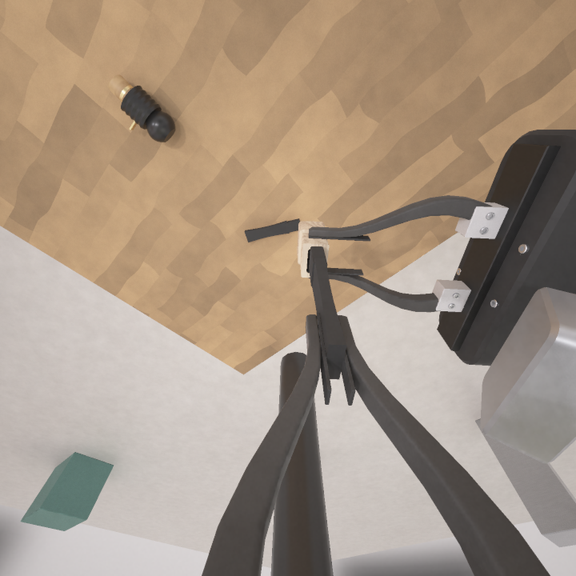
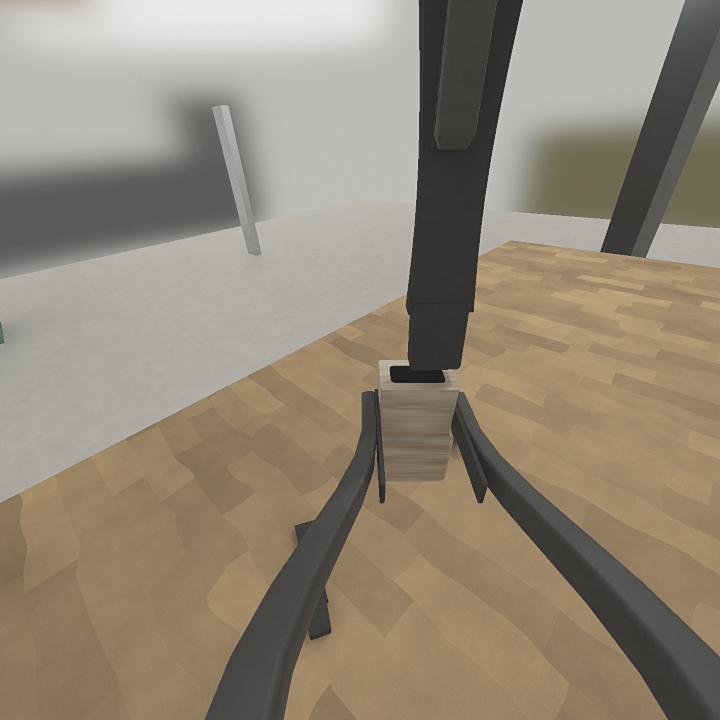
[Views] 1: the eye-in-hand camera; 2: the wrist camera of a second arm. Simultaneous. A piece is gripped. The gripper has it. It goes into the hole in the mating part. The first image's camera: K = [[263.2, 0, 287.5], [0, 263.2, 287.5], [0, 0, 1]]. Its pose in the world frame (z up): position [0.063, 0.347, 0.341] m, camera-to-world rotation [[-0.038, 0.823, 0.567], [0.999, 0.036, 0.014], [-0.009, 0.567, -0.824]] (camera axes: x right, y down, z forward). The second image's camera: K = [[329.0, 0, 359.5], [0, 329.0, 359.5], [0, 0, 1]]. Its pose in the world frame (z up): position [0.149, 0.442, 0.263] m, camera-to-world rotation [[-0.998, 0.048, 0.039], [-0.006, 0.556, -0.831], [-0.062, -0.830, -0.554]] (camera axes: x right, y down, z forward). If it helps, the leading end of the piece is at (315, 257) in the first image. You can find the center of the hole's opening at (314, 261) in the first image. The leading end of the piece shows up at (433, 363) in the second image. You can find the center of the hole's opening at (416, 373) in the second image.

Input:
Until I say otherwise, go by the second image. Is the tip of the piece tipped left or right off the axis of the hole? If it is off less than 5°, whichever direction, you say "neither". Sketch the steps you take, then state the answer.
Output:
Tip at (433, 363)
50 mm back along its center line: (453, 158)
If it were straight, that would be at (463, 158)
The difference has a component of 10.0 px left
At about 5.11 px/mm, that's 10.0 / 5.11 = 2.0 mm
Its back end leans asin(2.0 / 50) = 2° that way, so its tip points right
Answer: neither

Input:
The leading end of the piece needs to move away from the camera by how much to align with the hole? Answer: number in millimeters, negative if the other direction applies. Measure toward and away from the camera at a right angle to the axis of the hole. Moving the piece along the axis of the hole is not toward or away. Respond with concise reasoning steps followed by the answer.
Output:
The second image: tip at (433, 363), hole at (416, 373)
The first image: tip at (315, 257), hole at (314, 261)
Let g be the gap along the axis, d the offset away from the second image's camera, and s the offset to the right in the second image
s ≈ 4.2 mm
In the second image it looks 3.6 mm out along the axis: 0.81 g + 0.58 d - 0.02 s = 3.6
In the first image it looks 1.1 mm across the axis (right is positive): -0.88 d + 0.47 s = 1.1
Solving: g = 3.8 mm, d = 1.0 mm
Answer: -1.0

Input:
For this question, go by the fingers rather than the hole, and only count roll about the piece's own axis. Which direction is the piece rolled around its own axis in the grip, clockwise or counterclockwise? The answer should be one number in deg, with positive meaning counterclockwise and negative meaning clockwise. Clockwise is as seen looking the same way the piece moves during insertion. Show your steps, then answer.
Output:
Across its tip, its midline runs from (409, 364) to (456, 362)
Square in the fingers, that would run from (409, 364) to (456, 362)
So it's rolled about 0°
Answer: 0

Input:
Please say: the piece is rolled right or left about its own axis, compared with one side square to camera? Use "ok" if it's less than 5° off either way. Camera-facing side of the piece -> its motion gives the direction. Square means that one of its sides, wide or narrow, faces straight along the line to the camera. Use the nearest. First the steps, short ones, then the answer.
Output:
Across its tip, its midline runs from (409, 364) to (456, 362)
Square to the camera, that would run from (409, 360) to (457, 365)
So it's rolled about 14° right
Answer: right
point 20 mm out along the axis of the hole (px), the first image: (317, 278)
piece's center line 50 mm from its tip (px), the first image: (325, 313)
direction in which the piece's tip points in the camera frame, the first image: [0.01, -0.55, 0.84]
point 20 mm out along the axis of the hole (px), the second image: (424, 311)
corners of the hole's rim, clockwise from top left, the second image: (388, 365), (440, 365), (446, 383), (391, 383)
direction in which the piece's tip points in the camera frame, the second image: [0.04, 0.83, 0.55]
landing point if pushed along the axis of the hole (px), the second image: (431, 373)
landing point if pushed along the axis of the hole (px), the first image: (315, 254)
